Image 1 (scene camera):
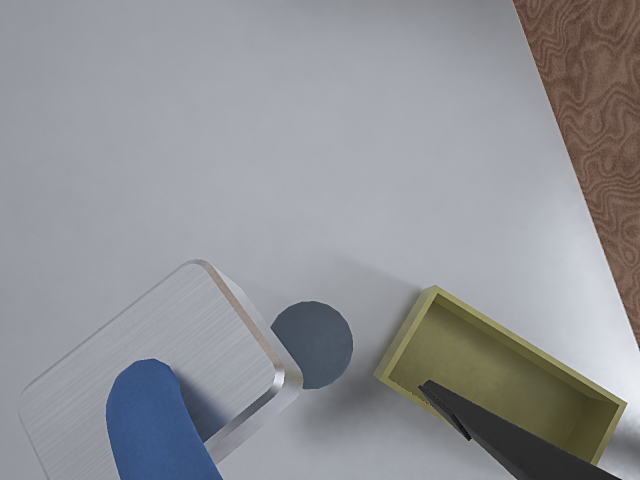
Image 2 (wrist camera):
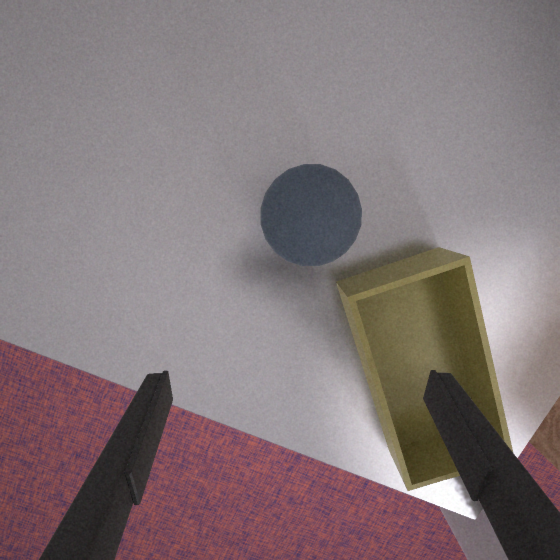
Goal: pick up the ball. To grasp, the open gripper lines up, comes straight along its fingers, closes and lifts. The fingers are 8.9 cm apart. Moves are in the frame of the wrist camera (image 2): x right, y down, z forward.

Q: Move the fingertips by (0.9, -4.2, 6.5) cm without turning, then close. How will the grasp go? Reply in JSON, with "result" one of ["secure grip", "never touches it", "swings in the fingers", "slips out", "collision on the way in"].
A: {"result": "never touches it"}

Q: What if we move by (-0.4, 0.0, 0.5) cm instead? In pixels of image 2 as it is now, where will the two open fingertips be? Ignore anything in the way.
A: (163, 380) and (408, 380)

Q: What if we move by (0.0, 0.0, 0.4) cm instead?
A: (174, 381) and (421, 381)

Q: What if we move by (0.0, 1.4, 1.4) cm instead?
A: (180, 410) and (410, 409)

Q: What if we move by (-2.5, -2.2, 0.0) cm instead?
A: (97, 322) and (353, 322)

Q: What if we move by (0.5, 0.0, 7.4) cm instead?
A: (220, 346) and (382, 346)

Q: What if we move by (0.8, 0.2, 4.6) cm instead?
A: (216, 361) and (403, 361)

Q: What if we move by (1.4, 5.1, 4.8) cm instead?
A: (229, 463) and (415, 461)

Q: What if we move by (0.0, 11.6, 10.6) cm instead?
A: (221, 518) and (359, 516)
